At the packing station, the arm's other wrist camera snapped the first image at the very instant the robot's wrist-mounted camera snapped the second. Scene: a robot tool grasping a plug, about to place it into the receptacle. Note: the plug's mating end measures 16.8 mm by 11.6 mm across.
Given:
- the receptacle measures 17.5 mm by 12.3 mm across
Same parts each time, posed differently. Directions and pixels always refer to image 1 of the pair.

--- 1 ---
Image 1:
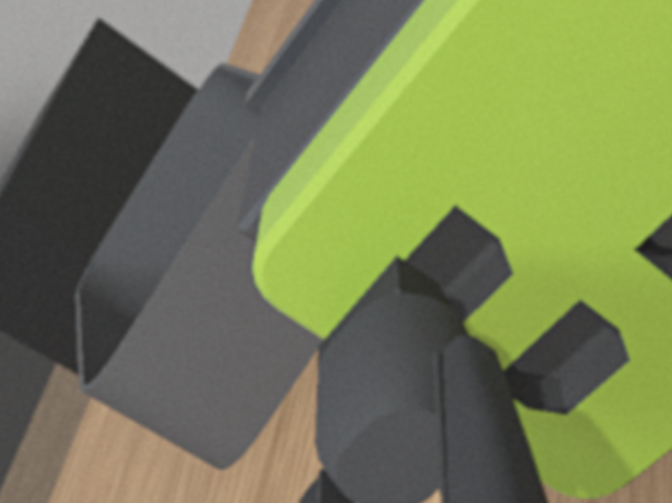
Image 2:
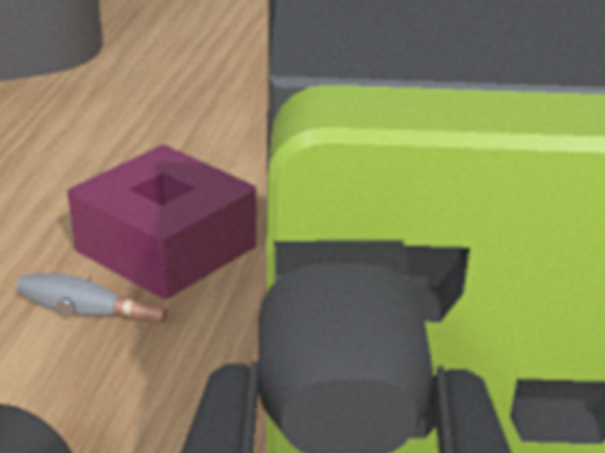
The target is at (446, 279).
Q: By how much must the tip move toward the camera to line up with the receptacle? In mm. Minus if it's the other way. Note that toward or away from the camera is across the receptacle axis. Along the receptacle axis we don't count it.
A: +5.1

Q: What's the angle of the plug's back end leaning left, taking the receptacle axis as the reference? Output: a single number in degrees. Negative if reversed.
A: -1.8

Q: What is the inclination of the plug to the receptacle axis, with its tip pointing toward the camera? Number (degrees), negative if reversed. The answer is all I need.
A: -2.0

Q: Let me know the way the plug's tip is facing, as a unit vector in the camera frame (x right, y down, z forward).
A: [0.00, -0.65, 0.76]

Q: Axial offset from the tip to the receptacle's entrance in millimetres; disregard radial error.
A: 2.0 mm

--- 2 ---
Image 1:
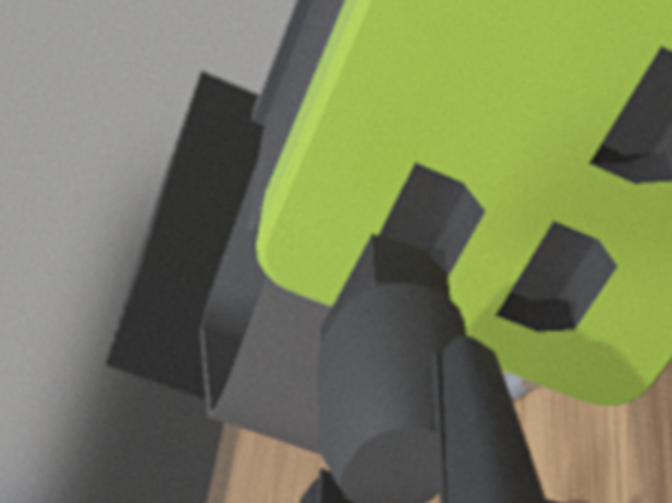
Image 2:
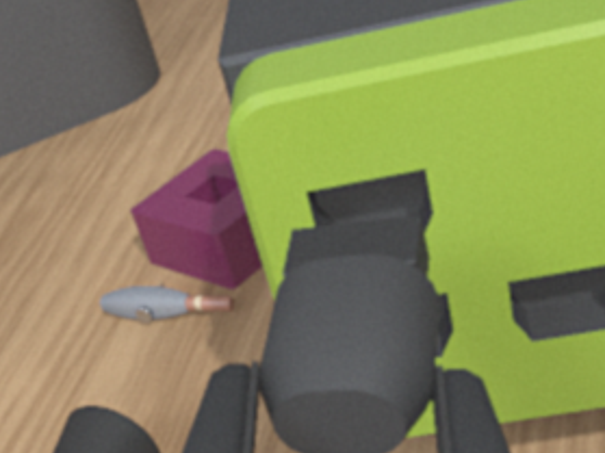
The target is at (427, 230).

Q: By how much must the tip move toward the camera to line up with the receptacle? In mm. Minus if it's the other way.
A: -2.5

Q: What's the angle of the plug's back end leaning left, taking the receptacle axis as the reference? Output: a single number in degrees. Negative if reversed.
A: -2.4

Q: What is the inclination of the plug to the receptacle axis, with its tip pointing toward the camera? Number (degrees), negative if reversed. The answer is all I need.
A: +10.5

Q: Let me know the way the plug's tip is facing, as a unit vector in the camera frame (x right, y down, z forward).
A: [-0.03, -0.80, 0.60]

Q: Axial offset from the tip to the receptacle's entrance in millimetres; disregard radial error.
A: 19.6 mm

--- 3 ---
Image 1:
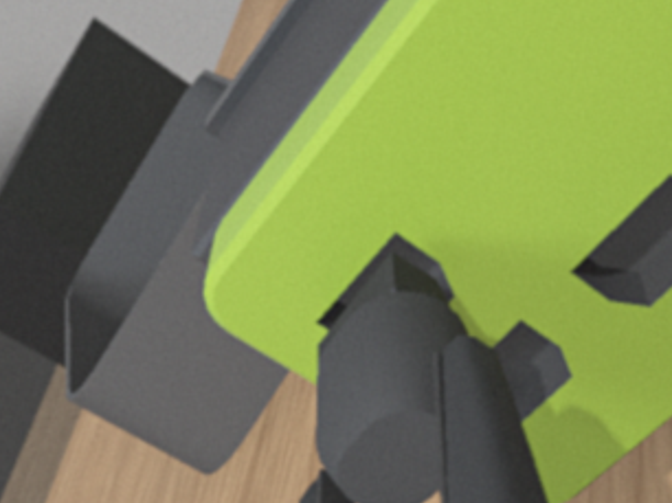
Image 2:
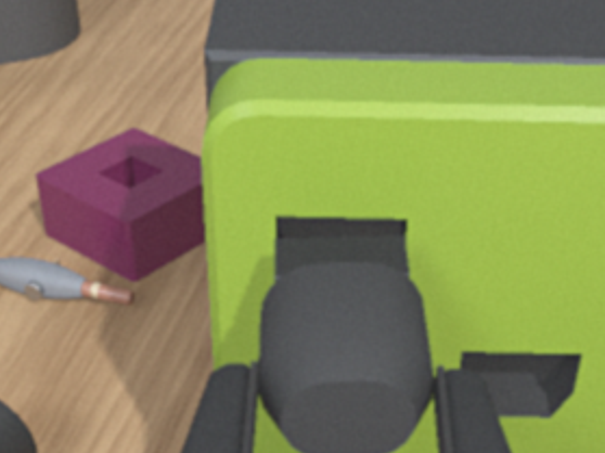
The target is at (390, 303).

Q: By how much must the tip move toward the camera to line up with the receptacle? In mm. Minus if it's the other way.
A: -0.1

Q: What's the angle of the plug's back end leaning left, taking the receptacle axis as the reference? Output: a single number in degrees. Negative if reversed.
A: -1.9

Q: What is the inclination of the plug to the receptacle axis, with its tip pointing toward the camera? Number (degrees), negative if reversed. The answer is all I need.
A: -0.9

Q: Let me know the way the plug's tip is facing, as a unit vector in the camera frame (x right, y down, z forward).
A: [-0.01, -0.67, 0.74]

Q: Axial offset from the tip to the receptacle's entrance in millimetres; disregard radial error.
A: 4.1 mm

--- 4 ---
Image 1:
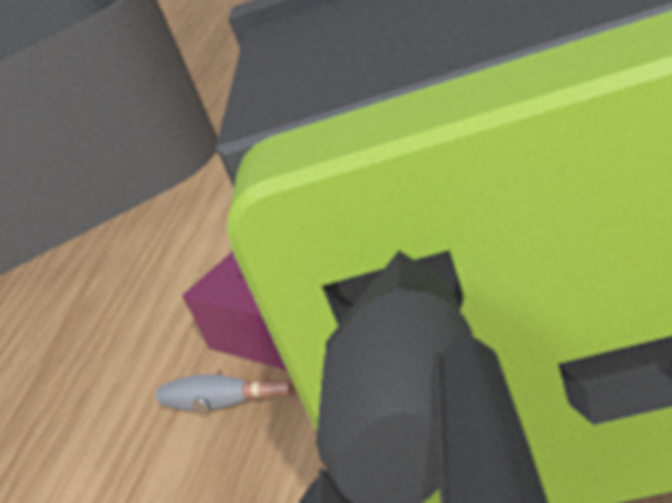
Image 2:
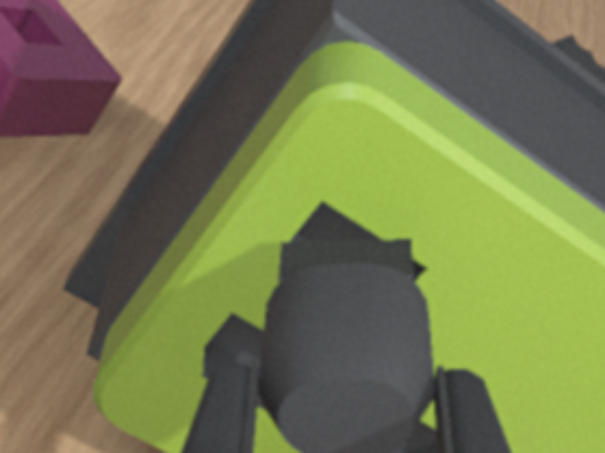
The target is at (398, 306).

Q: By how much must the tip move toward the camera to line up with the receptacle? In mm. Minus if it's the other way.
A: +0.1

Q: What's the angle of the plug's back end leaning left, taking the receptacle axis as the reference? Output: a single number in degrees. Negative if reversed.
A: +0.3

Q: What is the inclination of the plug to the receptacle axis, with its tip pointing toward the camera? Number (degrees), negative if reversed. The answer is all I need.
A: +0.1

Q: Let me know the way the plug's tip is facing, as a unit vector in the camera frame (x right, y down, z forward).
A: [0.03, -0.68, 0.73]

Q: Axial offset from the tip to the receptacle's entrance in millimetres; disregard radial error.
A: 2.4 mm
